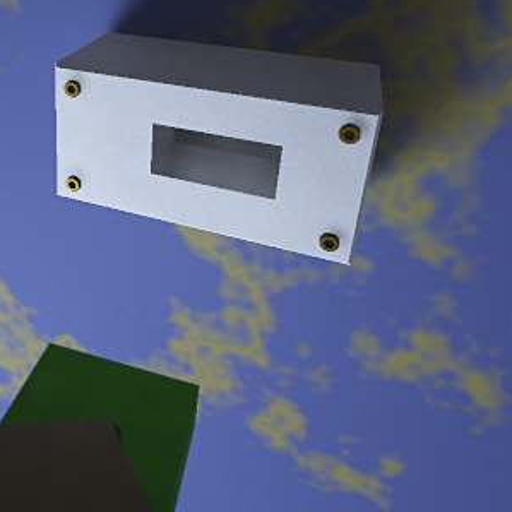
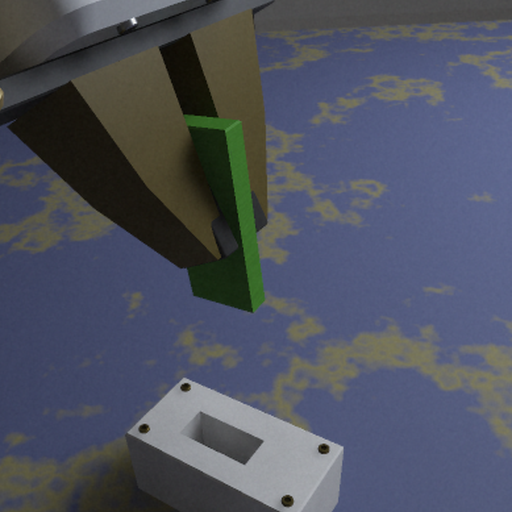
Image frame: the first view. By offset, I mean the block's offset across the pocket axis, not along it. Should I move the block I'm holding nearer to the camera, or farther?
I should move it nearer.
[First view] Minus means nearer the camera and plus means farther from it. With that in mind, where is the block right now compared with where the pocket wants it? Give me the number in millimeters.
+10.2 mm
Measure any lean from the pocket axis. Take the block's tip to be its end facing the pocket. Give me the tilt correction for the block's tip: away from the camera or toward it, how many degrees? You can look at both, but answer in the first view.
Toward the camera, 5°
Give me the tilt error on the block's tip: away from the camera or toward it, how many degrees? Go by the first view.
Away from the camera, 5°
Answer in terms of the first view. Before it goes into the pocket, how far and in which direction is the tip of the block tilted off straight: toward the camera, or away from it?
5° away from the camera
